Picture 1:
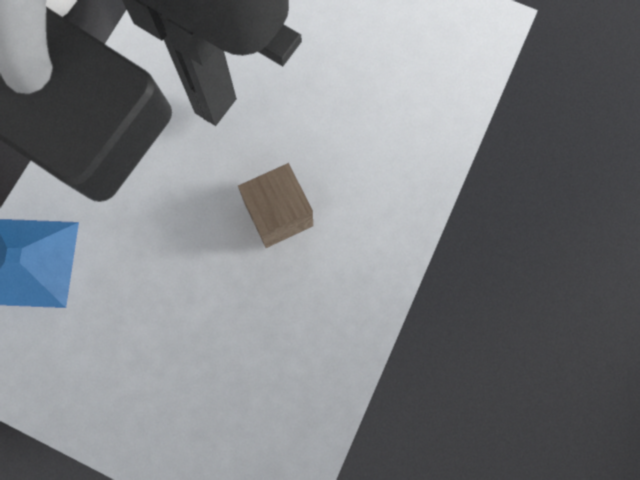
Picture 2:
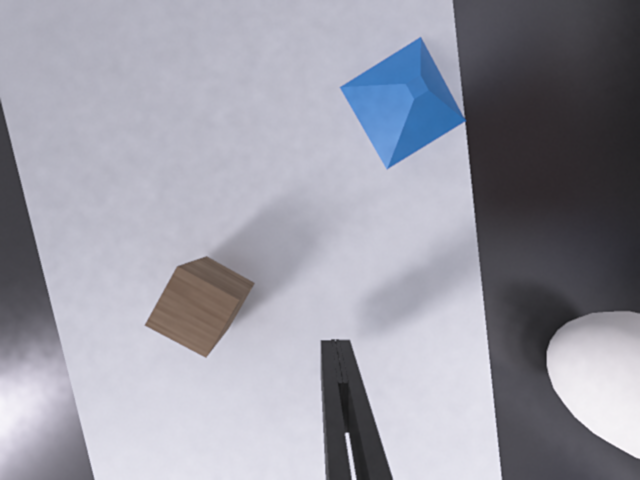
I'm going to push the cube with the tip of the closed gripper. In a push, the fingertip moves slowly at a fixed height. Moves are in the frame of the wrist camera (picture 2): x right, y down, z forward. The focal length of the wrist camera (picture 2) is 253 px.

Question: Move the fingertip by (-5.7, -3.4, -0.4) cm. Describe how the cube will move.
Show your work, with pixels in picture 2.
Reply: The push goes from (335, 358) to (214, 290).
In picture 2, it goes mostly left.
The center of mass is at (206, 301).
The push's line passes above the center of mass.
Pushing left, above the center of mass, turns it counterclockwise.
Answer: It slides, and turns counterclockwise by about 30° (seen from above).
